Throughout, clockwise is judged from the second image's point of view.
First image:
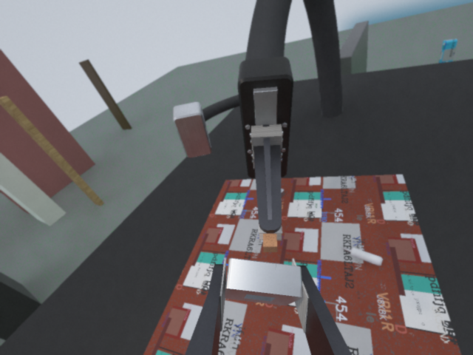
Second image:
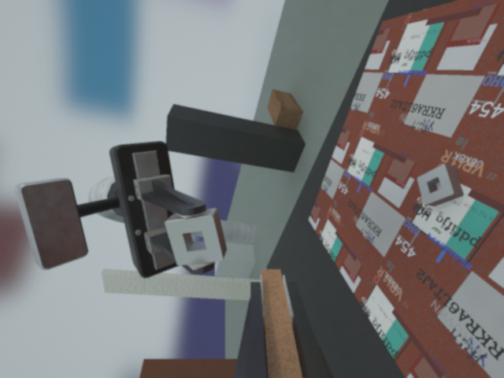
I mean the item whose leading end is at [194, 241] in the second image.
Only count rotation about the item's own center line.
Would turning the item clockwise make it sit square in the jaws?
Yes

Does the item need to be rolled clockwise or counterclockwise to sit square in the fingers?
Clockwise
